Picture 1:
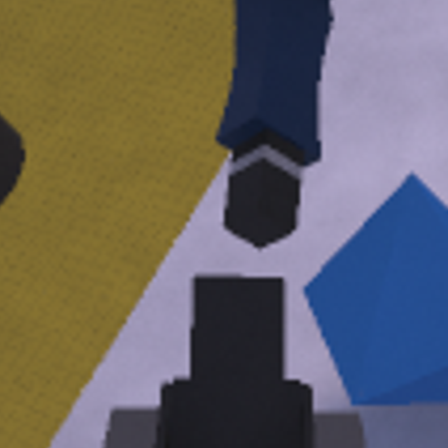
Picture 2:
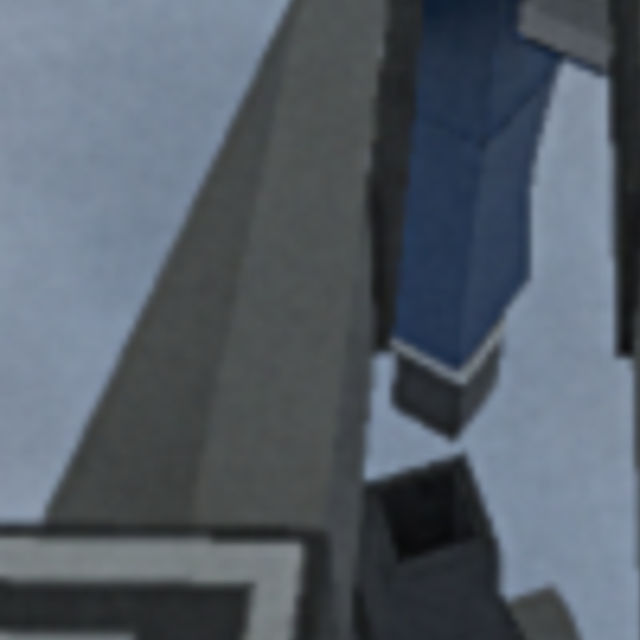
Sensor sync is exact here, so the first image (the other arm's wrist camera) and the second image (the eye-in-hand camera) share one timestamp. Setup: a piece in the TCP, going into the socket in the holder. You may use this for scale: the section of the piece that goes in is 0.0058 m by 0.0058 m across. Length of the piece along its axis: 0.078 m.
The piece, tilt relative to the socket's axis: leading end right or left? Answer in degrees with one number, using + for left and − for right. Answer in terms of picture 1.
+5

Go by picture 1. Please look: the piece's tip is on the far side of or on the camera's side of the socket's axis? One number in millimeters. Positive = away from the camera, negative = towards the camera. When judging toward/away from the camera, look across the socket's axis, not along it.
+2.5
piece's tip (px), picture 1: (258, 233)
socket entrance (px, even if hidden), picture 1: (238, 295)
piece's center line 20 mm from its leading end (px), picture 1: (275, 85)
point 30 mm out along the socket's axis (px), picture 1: (244, 64)
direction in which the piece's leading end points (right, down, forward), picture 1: [-0.10, 0.91, -0.41]
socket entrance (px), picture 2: (426, 515)
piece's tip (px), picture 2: (442, 405)
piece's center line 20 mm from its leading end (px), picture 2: (465, 211)
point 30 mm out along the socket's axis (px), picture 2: (423, 240)
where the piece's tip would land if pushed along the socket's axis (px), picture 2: (442, 480)
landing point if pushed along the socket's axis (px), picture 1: (257, 307)
